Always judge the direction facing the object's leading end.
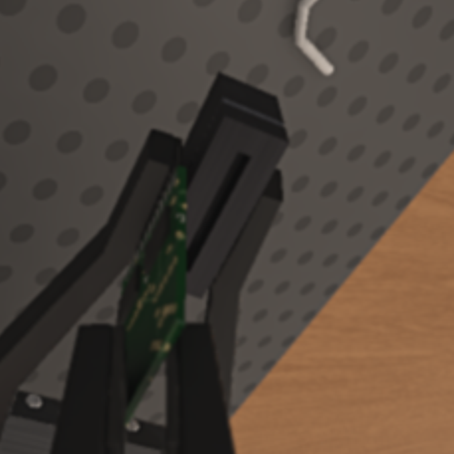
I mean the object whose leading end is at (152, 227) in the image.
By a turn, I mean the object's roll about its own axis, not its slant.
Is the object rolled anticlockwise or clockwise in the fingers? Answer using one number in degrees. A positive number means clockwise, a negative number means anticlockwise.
-23.2
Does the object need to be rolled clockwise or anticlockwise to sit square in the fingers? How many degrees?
Clockwise, 23.2°
